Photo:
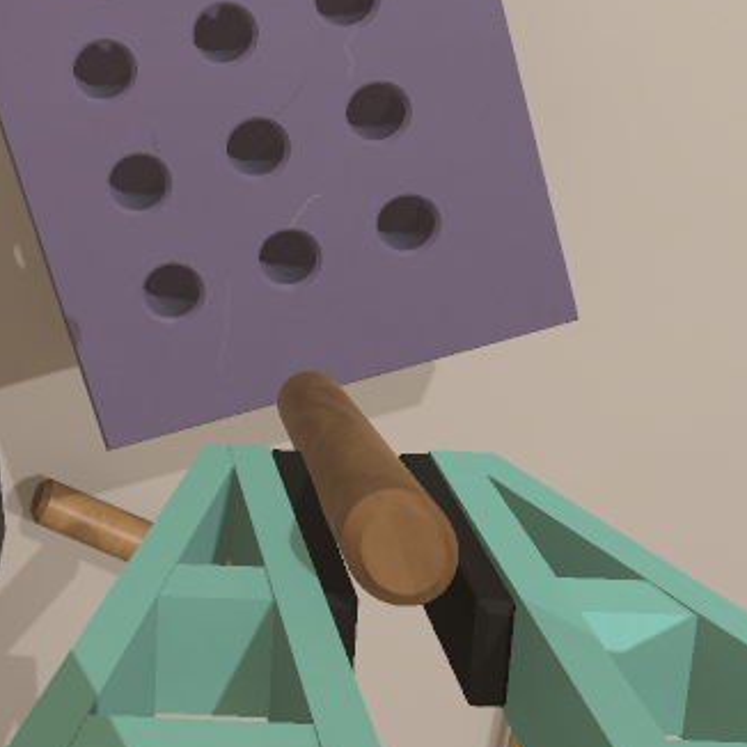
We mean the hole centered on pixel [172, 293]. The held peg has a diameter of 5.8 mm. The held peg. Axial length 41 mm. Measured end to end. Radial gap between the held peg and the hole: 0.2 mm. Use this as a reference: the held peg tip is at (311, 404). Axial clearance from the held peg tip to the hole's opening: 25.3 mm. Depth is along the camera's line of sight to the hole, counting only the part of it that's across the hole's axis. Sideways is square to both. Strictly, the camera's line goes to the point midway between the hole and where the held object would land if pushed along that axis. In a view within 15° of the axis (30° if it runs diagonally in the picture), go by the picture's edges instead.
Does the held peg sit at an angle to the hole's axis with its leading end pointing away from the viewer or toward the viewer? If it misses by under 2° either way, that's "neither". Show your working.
If it were straight, the held peg would be seen about 33° from end-on
It's seen about 11° from end-on
Its tail end leans 33 - 11 = 22° toward the viewer, so its leading end points away from the viewer
Final answer: away
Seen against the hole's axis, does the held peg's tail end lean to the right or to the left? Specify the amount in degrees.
0°
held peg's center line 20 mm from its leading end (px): (344, 457)
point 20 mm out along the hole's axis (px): (206, 391)
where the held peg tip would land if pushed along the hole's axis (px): (247, 277)
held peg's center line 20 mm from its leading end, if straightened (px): (390, 559)
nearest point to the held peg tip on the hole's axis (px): (217, 423)
